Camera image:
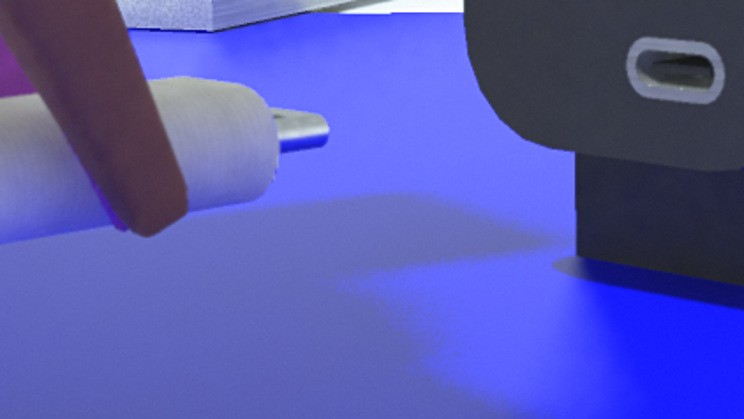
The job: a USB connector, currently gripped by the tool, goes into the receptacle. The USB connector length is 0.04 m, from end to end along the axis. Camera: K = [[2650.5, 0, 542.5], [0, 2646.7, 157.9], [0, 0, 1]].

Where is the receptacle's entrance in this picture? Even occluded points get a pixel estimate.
(675, 70)
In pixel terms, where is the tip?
(294, 126)
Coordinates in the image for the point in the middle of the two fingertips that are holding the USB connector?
(99, 197)
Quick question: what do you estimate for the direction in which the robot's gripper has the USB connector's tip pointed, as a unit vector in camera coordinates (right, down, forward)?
[0.70, -0.12, 0.70]
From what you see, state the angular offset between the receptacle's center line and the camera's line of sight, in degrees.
42
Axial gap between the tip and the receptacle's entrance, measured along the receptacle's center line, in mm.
41.7 mm
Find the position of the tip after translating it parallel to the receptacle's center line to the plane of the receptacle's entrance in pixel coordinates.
(675, 70)
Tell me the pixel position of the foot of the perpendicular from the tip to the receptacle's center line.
(294, 126)
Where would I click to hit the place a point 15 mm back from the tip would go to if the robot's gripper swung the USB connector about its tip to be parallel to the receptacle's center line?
(127, 151)
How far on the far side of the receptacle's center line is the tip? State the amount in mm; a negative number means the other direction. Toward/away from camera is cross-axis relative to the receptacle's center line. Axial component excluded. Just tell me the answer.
0.0
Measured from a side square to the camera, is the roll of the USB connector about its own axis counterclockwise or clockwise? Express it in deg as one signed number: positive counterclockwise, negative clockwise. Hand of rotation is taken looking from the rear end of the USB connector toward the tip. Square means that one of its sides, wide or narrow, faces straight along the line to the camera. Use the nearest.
-11
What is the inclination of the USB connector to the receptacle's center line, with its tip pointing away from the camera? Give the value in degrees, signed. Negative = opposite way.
0
